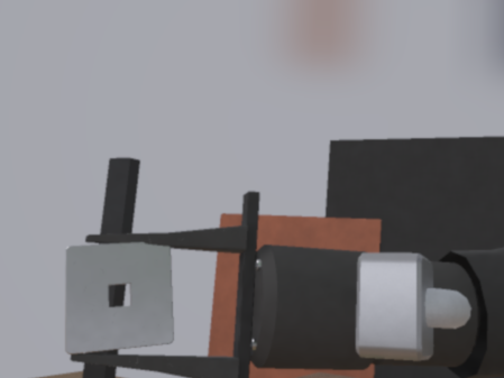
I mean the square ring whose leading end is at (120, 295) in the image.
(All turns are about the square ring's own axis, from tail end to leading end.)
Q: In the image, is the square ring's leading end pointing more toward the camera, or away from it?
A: Toward

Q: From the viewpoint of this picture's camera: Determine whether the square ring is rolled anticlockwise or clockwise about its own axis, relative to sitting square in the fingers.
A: Anticlockwise
